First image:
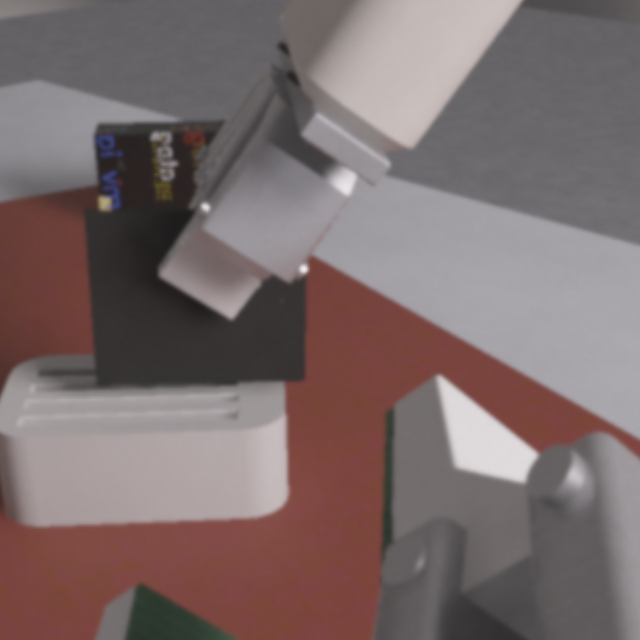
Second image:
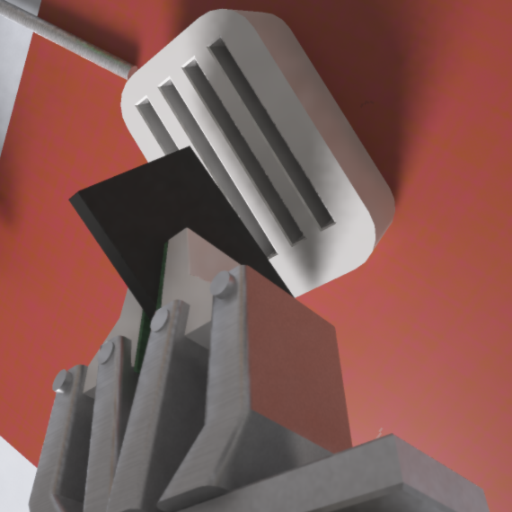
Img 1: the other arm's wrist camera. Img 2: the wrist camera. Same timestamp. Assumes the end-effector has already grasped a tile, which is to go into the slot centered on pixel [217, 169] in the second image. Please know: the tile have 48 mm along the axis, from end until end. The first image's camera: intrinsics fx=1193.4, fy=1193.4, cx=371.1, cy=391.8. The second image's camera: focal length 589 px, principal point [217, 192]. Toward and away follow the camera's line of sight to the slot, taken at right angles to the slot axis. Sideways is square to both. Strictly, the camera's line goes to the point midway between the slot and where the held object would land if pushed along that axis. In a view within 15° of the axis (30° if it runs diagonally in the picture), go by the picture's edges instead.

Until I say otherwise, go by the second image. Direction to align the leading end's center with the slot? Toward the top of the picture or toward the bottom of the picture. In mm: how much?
Up, 19.0 mm
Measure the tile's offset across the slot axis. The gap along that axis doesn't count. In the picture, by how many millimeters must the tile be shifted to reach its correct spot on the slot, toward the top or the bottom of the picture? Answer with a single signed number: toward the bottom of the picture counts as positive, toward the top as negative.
-19.0 mm
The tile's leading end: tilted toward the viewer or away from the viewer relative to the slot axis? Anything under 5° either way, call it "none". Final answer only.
none
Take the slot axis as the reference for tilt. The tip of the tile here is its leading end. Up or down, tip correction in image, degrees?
Down 2°
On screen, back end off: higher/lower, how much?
Lower, 2°
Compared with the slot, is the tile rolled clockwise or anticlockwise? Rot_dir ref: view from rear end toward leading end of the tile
Anticlockwise
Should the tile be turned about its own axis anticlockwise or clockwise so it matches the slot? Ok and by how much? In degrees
Clockwise, 3°
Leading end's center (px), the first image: [201, 381]
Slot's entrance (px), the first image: [132, 400]
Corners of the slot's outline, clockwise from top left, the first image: [27, 400], [236, 394], [236, 401], [25, 407]
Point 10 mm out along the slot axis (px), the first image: [129, 367]
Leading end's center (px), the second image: [244, 234]
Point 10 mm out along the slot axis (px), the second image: [199, 176]
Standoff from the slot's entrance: 5.4 mm
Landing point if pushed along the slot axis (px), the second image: [252, 228]
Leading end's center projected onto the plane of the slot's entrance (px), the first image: [203, 398]
